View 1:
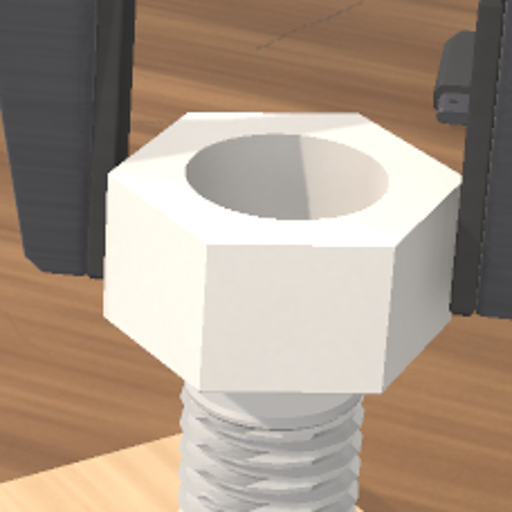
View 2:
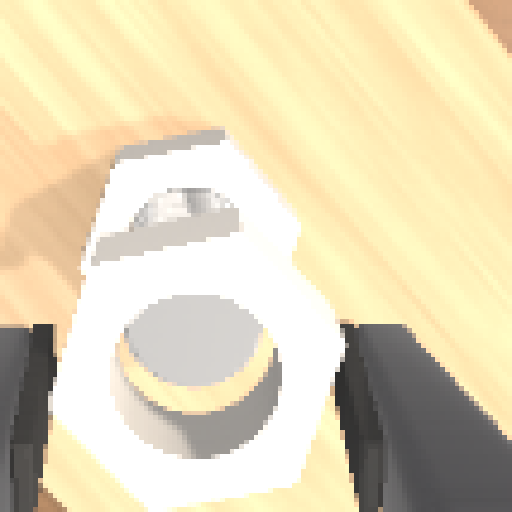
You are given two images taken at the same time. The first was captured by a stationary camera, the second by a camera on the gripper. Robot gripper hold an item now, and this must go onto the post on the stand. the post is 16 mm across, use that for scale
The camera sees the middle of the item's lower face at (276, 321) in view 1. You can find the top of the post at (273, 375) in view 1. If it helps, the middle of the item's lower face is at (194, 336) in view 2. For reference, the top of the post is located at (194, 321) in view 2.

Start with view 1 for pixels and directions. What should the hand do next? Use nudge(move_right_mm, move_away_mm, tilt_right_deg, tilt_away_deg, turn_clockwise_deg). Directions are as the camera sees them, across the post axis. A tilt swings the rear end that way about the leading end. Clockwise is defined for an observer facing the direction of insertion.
nudge(0.0, -0.1, -1, 0, 0)
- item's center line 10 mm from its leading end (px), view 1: (284, 215)
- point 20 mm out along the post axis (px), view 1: (284, 163)
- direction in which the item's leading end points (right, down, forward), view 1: [-0.01, 0.87, 0.49]
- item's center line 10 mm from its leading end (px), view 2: (195, 365)
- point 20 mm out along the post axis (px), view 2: (197, 379)
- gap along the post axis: 5 mm
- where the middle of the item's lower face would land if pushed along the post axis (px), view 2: (194, 322)
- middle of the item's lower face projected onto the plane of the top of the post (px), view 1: (274, 375)
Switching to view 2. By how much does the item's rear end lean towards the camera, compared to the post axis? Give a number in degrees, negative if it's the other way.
0
